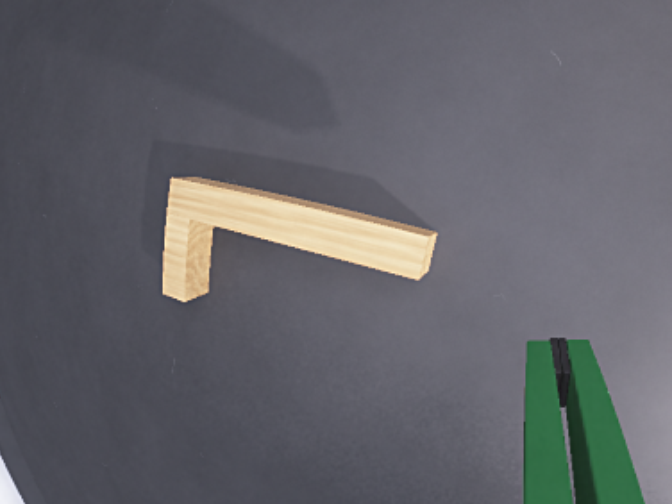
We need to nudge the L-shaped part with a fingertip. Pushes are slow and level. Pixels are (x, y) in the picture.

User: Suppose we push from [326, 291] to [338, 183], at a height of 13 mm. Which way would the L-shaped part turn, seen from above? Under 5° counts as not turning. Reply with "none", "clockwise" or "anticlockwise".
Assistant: anticlockwise
